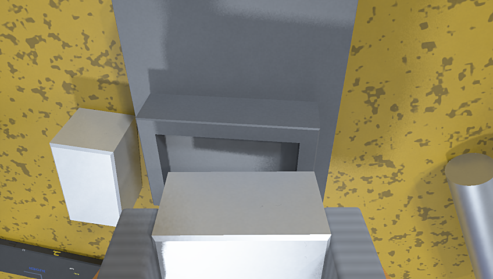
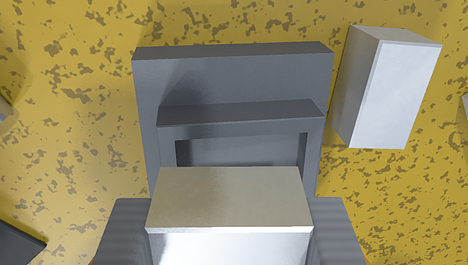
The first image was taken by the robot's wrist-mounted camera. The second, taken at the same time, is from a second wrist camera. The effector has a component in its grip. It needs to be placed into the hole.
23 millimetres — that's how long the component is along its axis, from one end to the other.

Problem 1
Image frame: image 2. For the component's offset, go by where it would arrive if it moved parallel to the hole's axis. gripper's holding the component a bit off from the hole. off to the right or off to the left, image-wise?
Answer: to the left
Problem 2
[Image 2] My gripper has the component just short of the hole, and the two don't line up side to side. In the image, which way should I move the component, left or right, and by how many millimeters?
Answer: Right, 5.4 mm
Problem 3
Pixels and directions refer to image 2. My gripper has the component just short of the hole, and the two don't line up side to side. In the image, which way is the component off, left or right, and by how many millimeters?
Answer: Left, 5.4 mm
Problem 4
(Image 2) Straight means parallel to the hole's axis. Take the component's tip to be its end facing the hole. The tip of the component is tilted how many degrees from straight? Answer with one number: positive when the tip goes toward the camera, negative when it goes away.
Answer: +3°
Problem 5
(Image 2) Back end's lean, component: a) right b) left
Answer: b
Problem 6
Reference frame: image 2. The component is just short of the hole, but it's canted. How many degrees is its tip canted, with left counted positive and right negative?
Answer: -7°
